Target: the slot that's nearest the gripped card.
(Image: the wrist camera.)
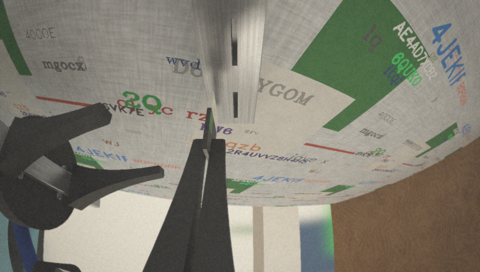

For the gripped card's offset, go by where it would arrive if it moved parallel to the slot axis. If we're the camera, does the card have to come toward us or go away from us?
away from us

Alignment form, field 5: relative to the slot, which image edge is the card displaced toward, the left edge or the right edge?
Left edge
